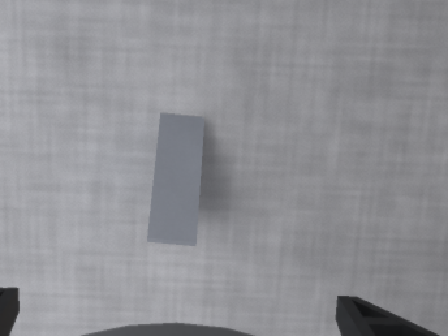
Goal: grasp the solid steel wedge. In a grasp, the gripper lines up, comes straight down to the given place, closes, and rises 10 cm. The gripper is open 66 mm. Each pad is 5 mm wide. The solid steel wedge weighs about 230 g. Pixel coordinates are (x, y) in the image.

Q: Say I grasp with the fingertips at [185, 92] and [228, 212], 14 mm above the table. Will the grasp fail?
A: Yes.
